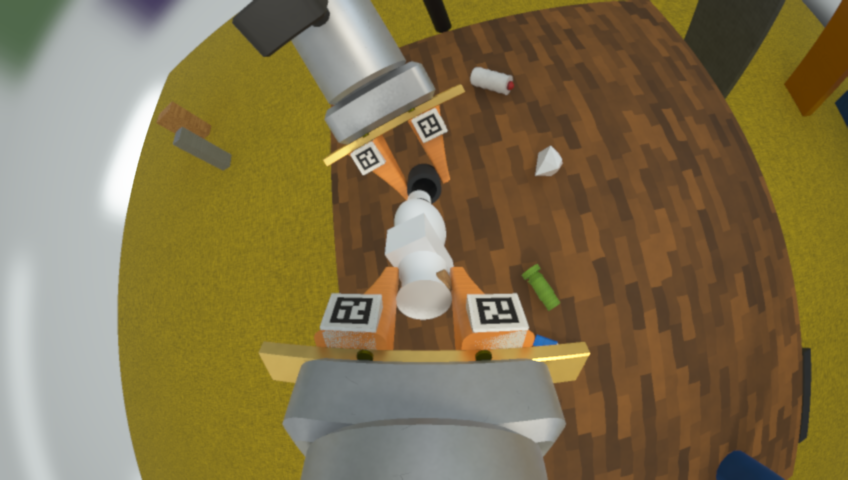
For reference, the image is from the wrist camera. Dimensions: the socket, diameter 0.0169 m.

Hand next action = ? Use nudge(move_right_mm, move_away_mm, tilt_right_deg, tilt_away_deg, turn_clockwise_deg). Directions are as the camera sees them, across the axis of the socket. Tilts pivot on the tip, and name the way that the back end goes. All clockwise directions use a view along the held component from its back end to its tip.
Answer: nudge(3.4, -2.8, -1, -3, 0)
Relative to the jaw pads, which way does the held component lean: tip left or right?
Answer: Left
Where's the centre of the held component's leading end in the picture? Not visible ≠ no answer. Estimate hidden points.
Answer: (418, 200)
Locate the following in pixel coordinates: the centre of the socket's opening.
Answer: (424, 189)
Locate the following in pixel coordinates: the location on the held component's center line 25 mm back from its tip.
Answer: (419, 220)
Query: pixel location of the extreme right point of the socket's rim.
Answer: (436, 189)
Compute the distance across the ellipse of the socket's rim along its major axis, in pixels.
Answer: 26
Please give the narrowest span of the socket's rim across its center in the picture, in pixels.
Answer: 23
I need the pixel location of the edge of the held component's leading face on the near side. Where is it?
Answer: (418, 190)
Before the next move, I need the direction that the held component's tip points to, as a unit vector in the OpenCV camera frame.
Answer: [-0.04, -0.57, 0.82]
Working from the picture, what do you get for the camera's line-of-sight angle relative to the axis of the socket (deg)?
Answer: 22
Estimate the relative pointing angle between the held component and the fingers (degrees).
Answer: 5
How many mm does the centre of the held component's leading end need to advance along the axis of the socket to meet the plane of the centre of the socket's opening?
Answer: 11.1 mm
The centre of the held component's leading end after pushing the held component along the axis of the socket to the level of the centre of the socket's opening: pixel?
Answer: (419, 193)
